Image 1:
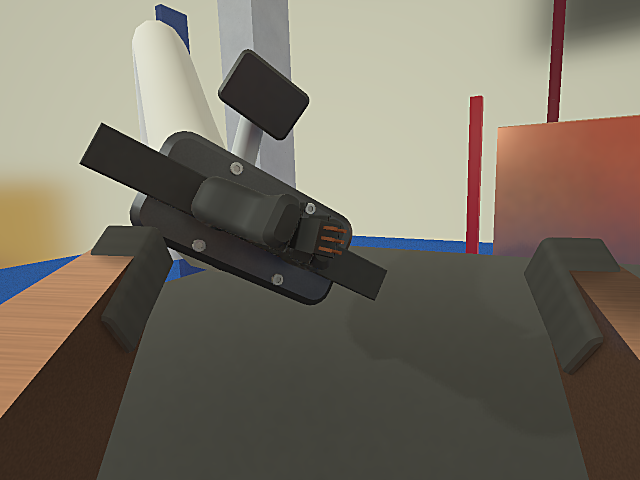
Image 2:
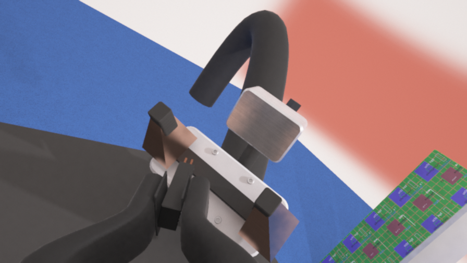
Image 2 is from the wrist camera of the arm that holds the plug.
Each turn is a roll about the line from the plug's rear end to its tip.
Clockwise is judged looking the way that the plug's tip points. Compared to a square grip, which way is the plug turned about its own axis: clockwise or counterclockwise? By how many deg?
Clockwise, 12 deg

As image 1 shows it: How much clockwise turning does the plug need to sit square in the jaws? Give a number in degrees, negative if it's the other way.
12
